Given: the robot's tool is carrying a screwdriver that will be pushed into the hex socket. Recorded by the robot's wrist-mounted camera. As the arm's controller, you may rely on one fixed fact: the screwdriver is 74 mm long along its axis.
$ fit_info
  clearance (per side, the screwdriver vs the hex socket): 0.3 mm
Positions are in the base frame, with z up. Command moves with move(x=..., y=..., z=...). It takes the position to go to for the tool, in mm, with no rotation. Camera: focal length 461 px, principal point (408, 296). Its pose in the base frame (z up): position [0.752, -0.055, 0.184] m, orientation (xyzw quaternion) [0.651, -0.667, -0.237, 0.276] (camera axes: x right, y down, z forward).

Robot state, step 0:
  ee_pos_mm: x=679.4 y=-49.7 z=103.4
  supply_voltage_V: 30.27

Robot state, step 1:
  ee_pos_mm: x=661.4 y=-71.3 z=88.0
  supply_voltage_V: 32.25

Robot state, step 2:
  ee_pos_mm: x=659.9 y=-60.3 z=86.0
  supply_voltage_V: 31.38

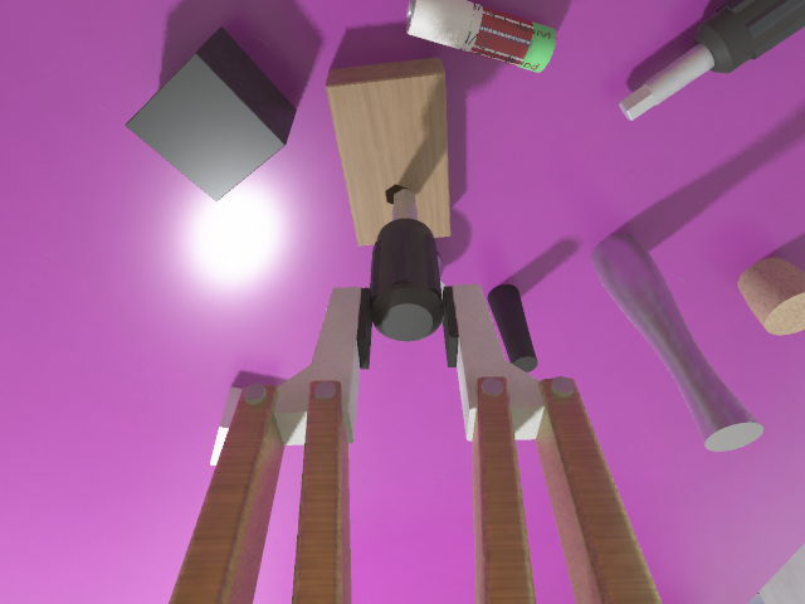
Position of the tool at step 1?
x=661.4 y=-71.3 z=88.0
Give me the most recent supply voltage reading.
31.38 V
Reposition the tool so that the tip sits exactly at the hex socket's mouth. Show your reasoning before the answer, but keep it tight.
Now at x=659.9 y=-60.3 z=86.0
Move by x=-0.3 y=2.9 z=-3.4
x: 659.9 - 0.3 = 659.6
y: -60.3 + 2.9 = -57.4
z: 86.0 - 3.4 = 82.6
So: move(x=659.6, y=-57.4, z=82.6)
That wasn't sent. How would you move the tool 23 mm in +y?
move(x=659.9, y=-37.3, z=86.0)
